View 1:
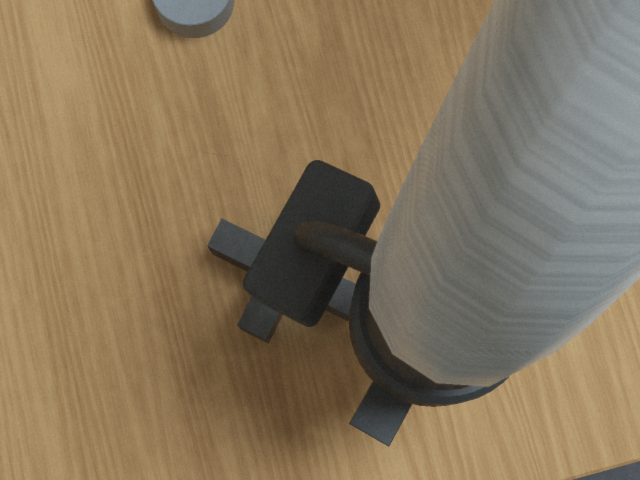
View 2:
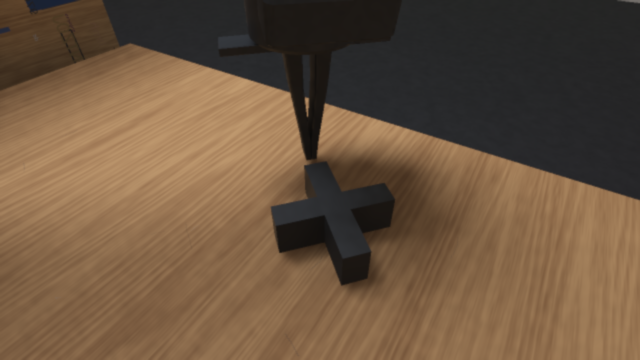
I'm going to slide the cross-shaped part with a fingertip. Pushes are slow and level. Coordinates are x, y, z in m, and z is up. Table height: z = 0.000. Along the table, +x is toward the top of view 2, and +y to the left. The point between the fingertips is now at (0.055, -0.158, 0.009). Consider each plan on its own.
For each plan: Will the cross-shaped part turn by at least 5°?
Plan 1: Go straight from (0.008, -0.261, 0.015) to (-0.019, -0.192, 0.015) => No
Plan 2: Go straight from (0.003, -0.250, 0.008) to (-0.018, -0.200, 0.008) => No
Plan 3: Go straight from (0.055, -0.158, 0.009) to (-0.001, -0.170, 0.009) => No
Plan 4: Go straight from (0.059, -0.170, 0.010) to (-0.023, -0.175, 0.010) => No
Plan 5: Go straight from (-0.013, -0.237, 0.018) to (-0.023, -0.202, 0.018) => No
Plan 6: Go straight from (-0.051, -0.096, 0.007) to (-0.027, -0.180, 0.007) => No
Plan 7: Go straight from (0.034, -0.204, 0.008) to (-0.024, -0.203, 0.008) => Yes
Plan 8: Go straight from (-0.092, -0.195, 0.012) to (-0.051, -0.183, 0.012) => No
